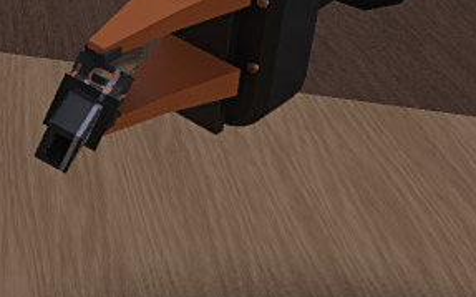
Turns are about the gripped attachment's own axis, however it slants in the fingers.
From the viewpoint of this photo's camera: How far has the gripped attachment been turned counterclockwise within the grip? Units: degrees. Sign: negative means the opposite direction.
-17
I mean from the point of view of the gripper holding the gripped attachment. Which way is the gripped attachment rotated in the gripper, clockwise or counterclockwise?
Counterclockwise
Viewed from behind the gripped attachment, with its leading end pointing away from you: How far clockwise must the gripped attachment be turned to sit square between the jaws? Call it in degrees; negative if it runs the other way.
17
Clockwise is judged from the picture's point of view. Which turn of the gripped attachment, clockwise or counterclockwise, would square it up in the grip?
Counterclockwise
